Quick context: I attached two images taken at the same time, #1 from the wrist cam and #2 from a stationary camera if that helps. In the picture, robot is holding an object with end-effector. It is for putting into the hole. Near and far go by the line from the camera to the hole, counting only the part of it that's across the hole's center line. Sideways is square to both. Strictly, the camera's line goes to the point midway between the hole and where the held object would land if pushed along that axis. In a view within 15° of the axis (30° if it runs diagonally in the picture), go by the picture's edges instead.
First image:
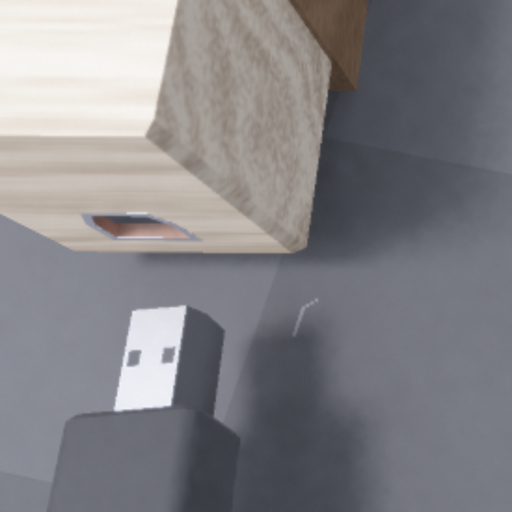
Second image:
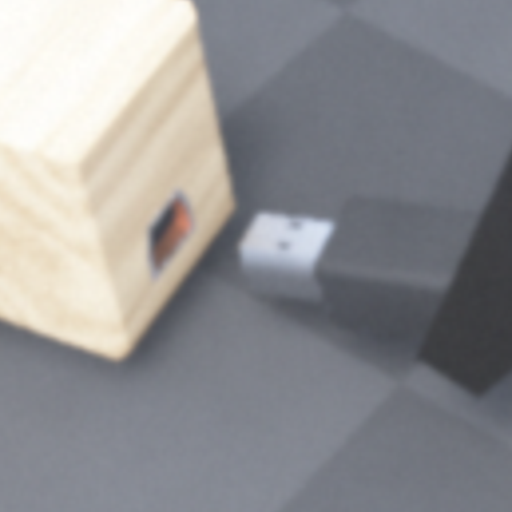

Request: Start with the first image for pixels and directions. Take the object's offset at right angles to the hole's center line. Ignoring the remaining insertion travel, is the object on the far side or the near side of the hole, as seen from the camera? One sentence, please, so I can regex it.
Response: It is on the far side.
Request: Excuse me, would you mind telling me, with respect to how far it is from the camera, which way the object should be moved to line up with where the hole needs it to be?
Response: Nearer the camera
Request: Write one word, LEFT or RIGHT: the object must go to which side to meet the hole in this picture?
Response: LEFT
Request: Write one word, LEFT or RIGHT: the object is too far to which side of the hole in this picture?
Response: RIGHT
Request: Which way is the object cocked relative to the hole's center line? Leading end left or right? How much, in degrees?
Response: left, 0.7 degrees
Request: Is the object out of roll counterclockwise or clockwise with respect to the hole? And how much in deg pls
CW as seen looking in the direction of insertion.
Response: 0.0 degrees
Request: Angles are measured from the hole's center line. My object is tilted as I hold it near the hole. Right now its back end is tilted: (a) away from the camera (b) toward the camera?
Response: b
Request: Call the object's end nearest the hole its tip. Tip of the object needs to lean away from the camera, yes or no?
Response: No
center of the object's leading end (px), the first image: [175, 319]
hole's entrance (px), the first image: [137, 227]
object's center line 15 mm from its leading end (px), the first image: [153, 454]
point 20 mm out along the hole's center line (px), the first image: [100, 410]
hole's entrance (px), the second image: [168, 231]
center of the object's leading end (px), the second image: [256, 249]
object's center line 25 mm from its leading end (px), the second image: [437, 274]
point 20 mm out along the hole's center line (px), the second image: [310, 281]
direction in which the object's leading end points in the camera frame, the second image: [-0.96, -0.13, 0.24]
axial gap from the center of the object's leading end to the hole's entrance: 9.5 mm
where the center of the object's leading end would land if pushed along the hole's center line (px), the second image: [190, 226]
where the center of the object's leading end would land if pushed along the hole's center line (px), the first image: [190, 236]
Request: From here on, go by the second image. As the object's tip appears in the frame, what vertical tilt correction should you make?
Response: Tip tilted up
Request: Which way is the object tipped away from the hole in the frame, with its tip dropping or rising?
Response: dropping
